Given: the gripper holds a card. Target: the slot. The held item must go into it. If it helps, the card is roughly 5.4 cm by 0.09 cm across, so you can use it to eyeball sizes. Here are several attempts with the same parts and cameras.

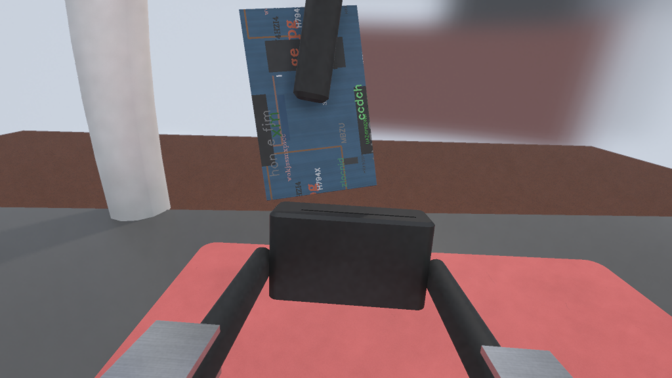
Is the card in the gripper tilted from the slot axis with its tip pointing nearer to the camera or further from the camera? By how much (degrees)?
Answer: 6.6 degrees nearer
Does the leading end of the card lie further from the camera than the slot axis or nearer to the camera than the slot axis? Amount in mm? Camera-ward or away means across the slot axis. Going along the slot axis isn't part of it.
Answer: 3.9 mm further
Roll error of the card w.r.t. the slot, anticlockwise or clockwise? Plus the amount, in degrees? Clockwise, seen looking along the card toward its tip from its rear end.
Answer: 12.7 degrees anticlockwise
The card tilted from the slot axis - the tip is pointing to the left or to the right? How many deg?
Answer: 10.4 degrees right
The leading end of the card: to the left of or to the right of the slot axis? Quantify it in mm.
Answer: 17.3 mm left
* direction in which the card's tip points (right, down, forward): [0.12, 0.99, 0.09]
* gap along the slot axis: 8.2 mm

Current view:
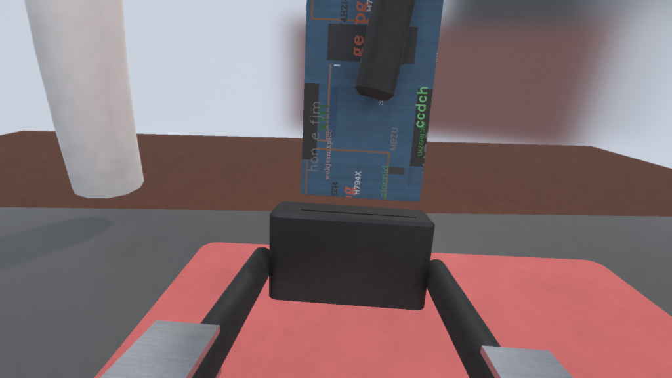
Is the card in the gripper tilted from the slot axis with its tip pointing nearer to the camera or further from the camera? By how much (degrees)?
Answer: 0.0 degrees
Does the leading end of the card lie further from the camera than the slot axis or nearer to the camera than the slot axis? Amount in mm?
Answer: 4.2 mm nearer
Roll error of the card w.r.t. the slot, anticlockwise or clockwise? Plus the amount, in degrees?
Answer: 1.1 degrees clockwise
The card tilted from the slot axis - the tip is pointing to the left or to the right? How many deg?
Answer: 0.0 degrees
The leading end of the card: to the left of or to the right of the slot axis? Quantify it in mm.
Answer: 0.1 mm right
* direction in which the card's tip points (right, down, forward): [-0.05, 0.98, 0.21]
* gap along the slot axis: 8.7 mm

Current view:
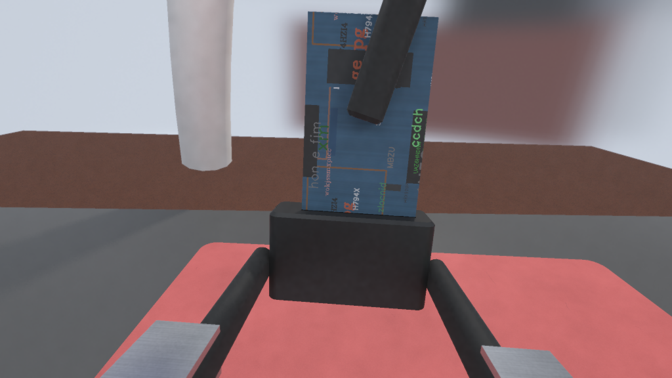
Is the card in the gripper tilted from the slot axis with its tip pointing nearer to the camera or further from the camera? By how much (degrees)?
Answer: 0.0 degrees
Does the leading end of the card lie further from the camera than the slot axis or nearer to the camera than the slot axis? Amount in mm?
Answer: 0.0 mm
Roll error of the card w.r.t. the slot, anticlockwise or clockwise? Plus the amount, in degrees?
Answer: 0.0 degrees
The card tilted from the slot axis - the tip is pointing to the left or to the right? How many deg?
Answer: 0.0 degrees
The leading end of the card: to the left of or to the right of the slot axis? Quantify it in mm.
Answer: 0.0 mm
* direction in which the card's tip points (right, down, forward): [-0.05, 0.98, 0.21]
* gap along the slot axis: 0.2 mm

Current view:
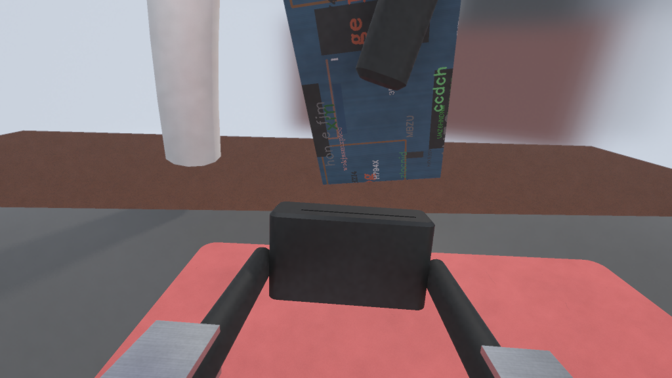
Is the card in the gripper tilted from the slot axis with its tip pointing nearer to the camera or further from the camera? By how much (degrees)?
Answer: 29.2 degrees further
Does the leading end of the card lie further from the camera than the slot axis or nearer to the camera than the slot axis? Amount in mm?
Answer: 1.4 mm further
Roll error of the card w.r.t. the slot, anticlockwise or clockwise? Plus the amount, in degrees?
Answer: 3.0 degrees clockwise
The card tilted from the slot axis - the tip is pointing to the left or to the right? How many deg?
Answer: 7.1 degrees right
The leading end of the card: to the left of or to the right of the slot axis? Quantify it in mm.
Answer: 8.9 mm right
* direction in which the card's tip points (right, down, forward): [0.14, 0.76, 0.64]
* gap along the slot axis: 16.2 mm
